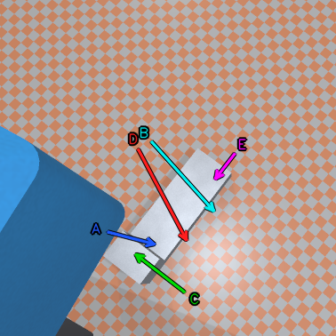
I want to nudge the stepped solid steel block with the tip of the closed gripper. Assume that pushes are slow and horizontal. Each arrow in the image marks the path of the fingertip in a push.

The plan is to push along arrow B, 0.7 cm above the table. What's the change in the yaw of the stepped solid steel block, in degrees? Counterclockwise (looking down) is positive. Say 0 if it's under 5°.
-46
